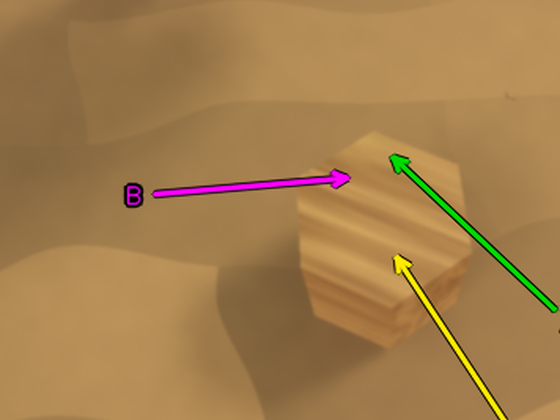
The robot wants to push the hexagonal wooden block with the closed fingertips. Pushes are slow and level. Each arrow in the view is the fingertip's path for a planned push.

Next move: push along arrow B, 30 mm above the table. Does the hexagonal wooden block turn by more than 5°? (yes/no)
yes
